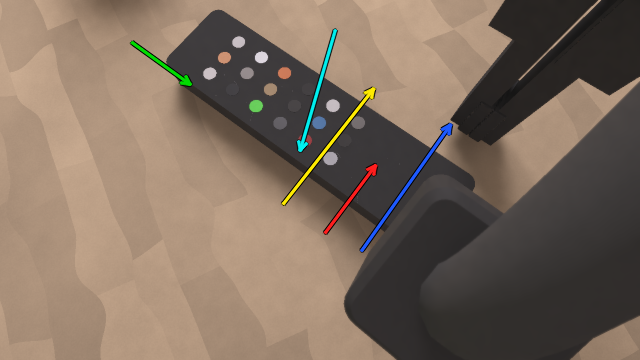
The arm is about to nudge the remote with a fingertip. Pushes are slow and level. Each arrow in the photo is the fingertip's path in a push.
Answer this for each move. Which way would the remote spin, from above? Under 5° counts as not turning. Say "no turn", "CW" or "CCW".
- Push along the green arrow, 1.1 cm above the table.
no turn
